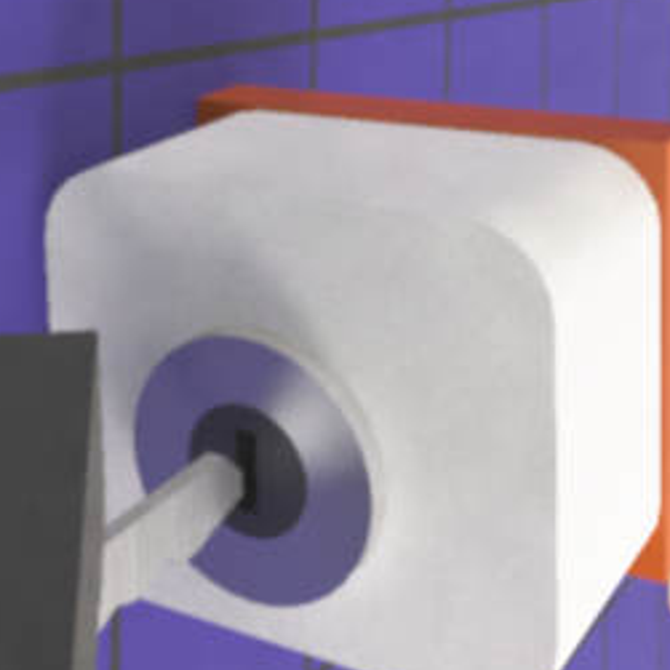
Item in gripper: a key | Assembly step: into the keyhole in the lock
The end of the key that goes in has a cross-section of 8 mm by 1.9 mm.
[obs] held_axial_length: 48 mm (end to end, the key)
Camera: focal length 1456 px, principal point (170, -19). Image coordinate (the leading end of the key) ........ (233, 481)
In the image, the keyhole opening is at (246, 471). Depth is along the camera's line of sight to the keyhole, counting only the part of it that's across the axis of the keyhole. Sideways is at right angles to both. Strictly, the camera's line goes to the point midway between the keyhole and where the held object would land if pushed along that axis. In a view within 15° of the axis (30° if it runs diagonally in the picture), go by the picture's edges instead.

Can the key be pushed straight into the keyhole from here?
Yes. It's lined up and straight, so push it straight in.
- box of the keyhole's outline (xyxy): [234, 428, 258, 514]
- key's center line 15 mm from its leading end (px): (147, 548)
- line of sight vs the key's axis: 41 deg
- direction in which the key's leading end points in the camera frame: [0.56, -0.12, 0.82]
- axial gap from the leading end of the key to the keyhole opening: 2.5 mm
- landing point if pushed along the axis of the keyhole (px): (246, 471)
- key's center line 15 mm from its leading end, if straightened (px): (147, 547)
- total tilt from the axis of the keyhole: 0 deg
